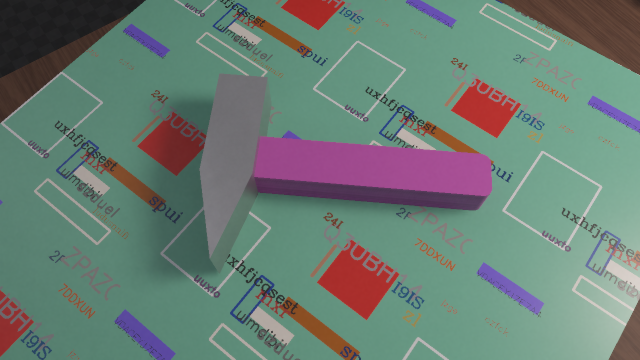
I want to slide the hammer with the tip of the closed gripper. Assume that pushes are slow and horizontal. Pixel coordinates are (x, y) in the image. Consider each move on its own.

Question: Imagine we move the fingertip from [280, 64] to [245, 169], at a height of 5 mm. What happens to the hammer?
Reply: It slides along with almost no turn.

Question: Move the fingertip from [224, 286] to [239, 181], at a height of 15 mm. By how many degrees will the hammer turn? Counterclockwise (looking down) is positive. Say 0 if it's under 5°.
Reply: -18

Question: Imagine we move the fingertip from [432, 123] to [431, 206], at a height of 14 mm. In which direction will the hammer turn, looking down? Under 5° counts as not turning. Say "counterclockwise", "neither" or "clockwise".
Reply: clockwise

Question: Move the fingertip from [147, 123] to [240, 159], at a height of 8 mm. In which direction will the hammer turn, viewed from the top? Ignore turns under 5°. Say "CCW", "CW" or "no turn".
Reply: no turn

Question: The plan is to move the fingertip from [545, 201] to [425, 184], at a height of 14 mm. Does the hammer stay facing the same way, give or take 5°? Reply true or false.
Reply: true

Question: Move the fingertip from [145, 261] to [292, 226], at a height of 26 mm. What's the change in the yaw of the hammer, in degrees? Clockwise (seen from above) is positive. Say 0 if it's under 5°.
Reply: -39

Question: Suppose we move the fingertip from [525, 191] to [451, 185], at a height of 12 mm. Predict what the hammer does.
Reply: It slides along with almost no turn.

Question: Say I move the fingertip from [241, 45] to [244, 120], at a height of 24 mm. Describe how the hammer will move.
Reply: It slides along with almost no turn.
